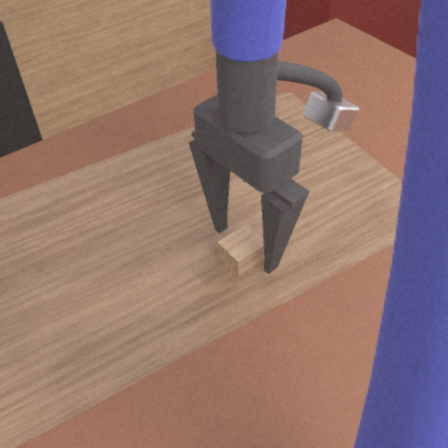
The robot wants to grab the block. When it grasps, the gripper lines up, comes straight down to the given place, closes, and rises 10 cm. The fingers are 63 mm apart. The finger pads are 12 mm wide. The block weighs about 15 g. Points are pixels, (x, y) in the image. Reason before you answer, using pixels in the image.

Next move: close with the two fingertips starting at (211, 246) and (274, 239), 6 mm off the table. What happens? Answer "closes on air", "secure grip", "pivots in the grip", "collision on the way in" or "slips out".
Way in: clear.
The fingers overlap it by 17 mm from their tips.
They meet a corner or a slope.
That's too steep for friction to hold.
Answer: slips out
